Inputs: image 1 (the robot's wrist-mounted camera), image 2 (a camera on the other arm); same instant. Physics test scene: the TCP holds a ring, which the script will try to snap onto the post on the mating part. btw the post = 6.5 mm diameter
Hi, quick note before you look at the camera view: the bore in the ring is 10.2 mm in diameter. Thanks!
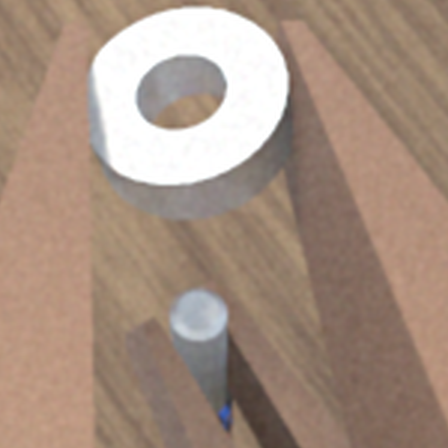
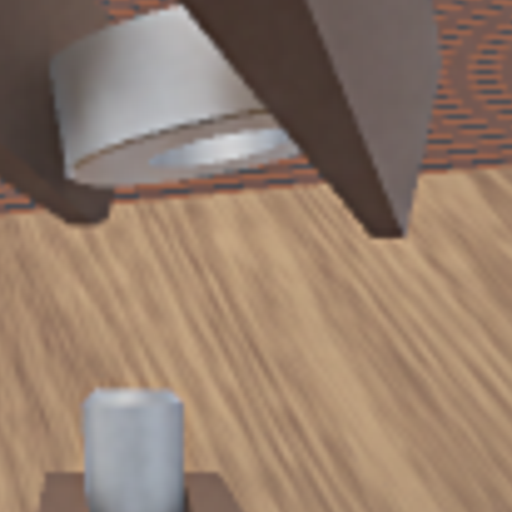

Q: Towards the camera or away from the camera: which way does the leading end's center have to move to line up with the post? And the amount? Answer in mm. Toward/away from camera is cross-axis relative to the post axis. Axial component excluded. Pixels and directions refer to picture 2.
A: Towards, 11 mm
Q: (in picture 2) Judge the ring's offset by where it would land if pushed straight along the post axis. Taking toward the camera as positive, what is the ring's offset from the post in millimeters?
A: -11 mm
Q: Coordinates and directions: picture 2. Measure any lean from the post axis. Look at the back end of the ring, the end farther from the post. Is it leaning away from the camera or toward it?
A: Away
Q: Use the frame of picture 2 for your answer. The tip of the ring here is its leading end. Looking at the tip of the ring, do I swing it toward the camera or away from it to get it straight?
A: Away
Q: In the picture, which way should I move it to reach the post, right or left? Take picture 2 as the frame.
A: left
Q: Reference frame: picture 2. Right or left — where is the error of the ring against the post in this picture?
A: Right
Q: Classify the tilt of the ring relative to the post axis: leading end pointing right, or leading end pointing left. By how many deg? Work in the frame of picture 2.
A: Right, 9°
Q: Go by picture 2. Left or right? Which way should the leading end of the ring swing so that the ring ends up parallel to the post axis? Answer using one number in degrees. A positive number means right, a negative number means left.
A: -9
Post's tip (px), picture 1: (197, 310)
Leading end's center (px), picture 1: (195, 132)
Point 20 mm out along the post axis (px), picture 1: (194, 217)
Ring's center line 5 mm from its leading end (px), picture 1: (186, 106)
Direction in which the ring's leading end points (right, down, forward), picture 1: [0.25, 0.63, 0.73]
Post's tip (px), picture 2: (133, 390)
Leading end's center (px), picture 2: (221, 149)
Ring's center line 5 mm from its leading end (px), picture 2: (209, 78)
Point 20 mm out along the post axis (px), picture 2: (129, 76)
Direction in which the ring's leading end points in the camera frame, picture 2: [0.17, 0.98, -0.04]
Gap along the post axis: 16 mm
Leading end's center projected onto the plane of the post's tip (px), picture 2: (224, 385)
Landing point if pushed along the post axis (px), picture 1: (198, 211)
